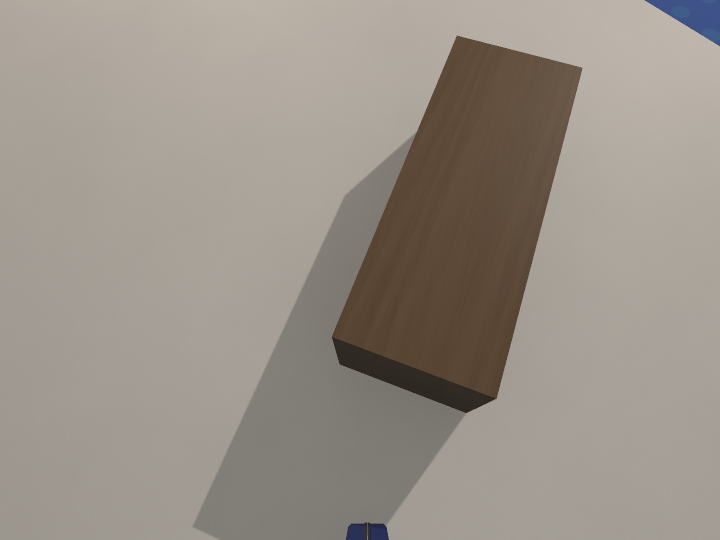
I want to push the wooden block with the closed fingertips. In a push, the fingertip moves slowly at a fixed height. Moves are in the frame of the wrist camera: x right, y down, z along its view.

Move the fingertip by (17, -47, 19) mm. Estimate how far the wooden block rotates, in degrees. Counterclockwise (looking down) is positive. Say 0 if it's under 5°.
0

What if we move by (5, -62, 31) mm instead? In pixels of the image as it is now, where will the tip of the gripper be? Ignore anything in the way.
(379, 284)

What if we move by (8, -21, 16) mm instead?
(393, 423)

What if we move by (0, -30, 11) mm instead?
(366, 400)
